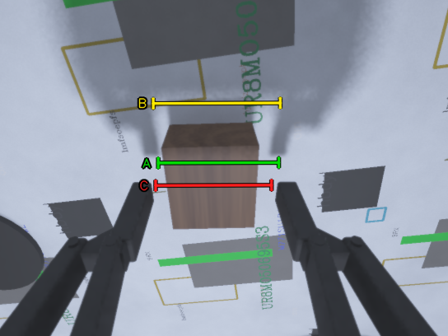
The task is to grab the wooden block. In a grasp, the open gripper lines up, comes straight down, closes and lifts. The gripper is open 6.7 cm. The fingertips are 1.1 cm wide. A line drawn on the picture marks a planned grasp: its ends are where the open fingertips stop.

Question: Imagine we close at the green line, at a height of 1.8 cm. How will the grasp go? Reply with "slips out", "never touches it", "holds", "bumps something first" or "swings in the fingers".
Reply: holds
